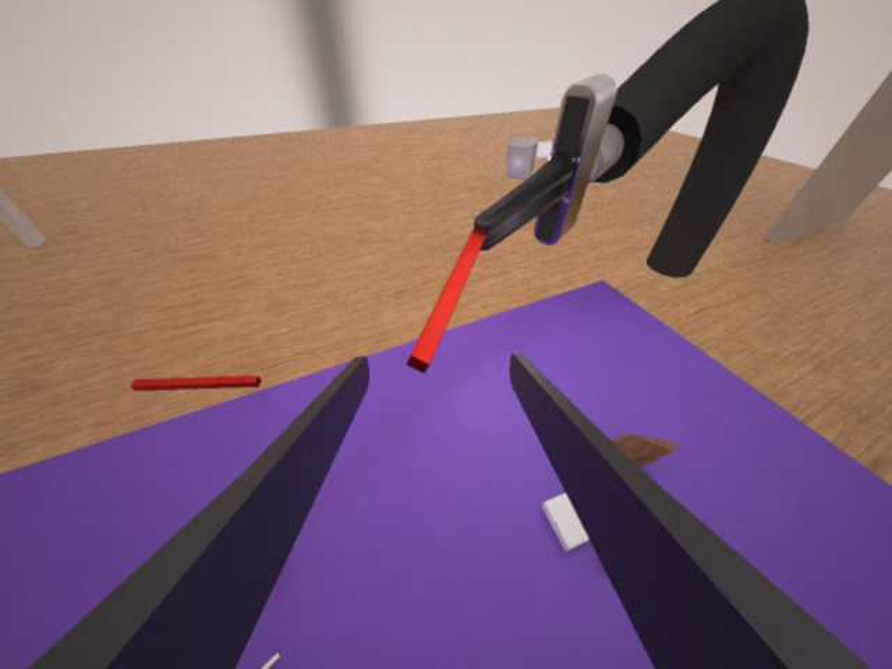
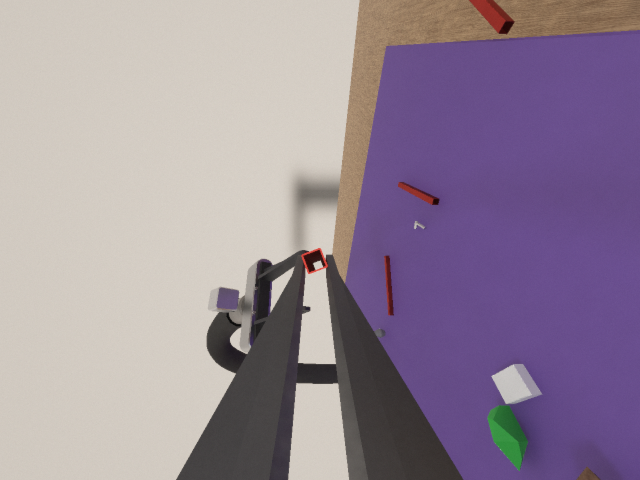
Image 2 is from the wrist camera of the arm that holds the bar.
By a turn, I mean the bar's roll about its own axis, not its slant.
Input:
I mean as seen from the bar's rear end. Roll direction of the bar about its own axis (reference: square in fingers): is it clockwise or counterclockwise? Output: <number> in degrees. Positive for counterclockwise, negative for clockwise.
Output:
20.0

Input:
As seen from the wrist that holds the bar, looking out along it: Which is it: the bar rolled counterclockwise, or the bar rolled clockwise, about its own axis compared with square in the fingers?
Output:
Counterclockwise

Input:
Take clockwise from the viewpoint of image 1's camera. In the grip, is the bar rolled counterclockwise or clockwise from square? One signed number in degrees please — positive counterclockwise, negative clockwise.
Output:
-20.0
